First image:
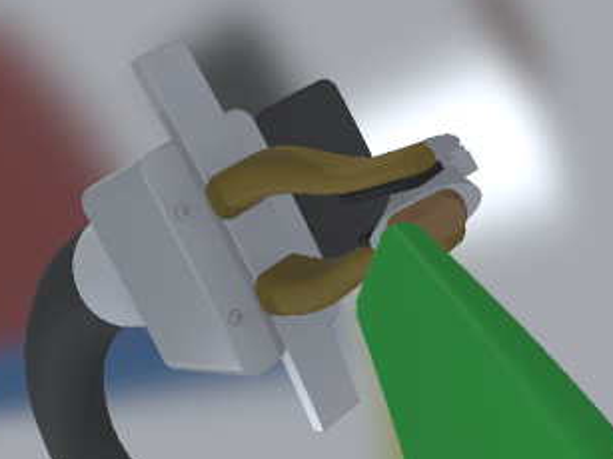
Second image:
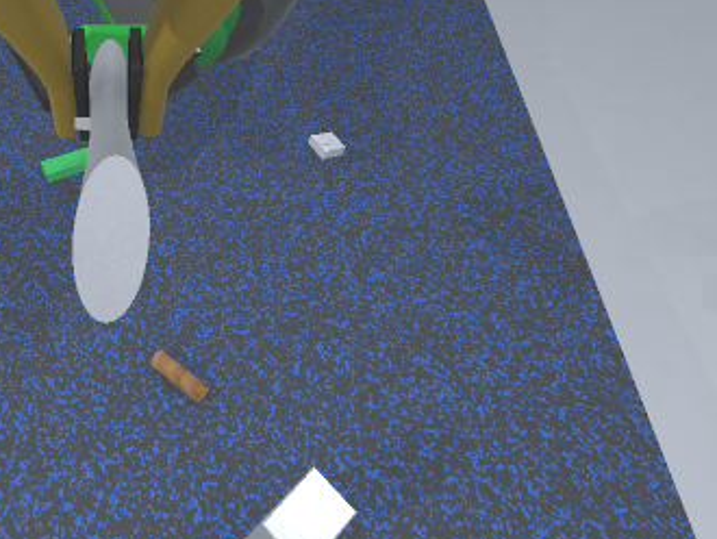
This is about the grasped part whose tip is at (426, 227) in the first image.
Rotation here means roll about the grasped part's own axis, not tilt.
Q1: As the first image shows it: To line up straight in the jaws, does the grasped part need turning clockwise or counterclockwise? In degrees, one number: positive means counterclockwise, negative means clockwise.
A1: -4

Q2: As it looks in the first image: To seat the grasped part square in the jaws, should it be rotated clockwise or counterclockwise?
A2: Clockwise

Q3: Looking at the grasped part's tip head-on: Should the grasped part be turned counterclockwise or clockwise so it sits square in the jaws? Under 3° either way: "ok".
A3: Clockwise
